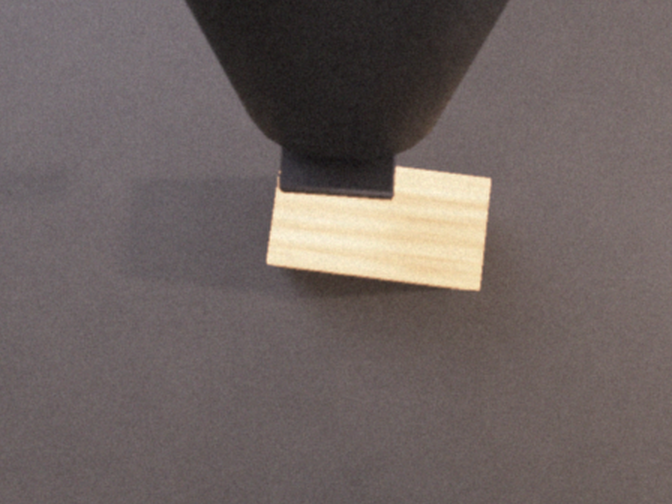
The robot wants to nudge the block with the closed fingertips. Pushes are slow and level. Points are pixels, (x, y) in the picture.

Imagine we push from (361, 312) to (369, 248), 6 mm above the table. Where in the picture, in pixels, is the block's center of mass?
(375, 226)

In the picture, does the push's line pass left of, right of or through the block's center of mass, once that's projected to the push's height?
Through it

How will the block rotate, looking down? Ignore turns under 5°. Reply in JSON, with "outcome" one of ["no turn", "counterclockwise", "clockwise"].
{"outcome": "no turn"}
